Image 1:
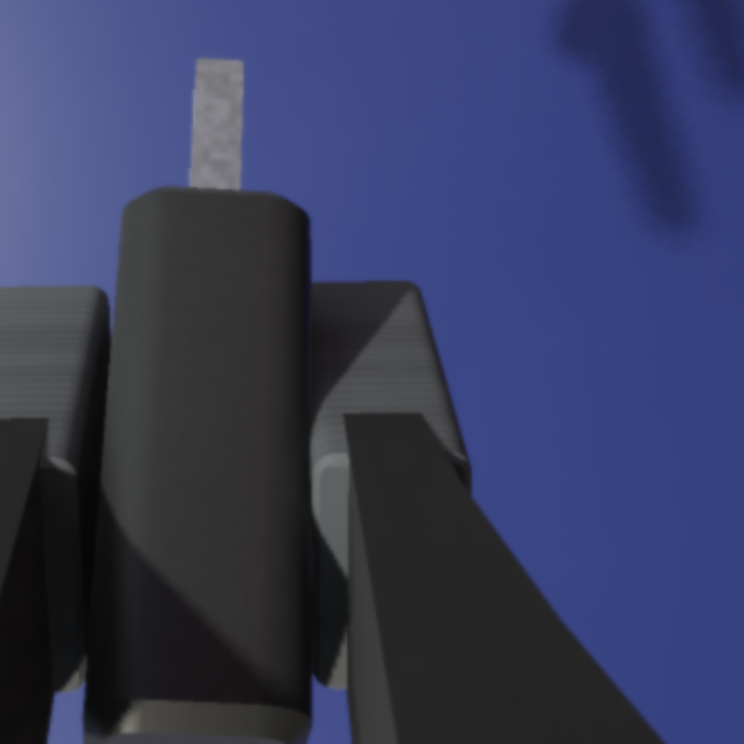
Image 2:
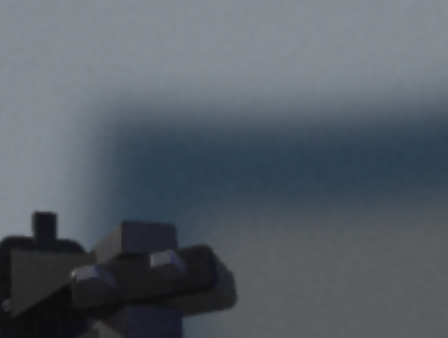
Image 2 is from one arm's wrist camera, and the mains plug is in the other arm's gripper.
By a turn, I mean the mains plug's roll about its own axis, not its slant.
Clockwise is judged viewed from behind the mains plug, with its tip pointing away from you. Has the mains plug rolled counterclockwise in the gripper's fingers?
no
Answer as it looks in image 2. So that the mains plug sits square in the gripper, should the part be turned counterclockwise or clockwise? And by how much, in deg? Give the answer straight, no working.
clockwise, 4°
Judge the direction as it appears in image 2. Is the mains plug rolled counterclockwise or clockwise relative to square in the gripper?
counterclockwise
